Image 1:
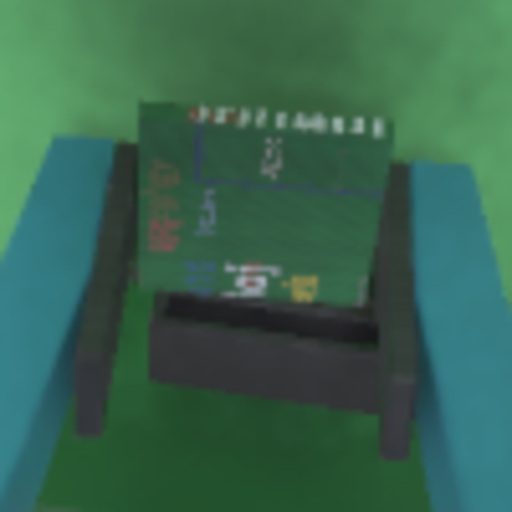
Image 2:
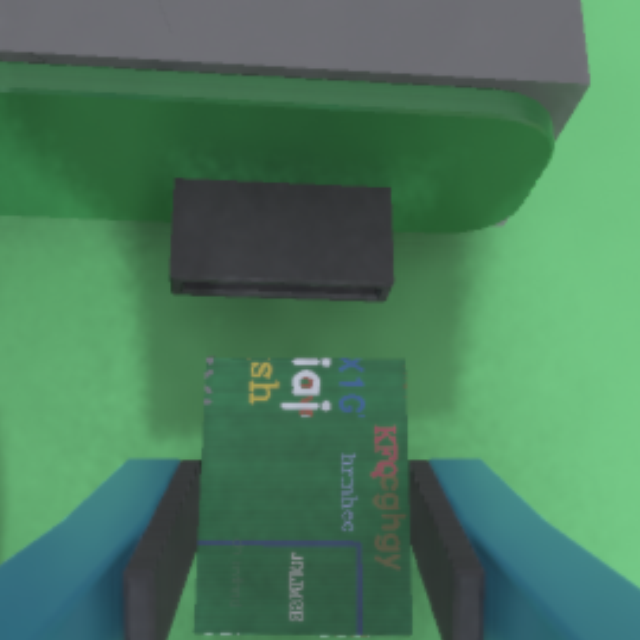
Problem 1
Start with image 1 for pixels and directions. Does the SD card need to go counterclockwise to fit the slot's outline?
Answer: No

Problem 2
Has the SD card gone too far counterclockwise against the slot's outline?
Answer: Yes

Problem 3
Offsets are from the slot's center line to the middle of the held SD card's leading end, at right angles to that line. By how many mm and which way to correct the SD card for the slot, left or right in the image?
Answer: 3.1 mm right

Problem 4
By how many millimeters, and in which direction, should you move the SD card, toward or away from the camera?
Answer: 2.2 mm away from the camera

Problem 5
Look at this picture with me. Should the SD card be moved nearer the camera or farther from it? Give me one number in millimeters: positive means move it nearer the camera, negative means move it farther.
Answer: -2.2 mm
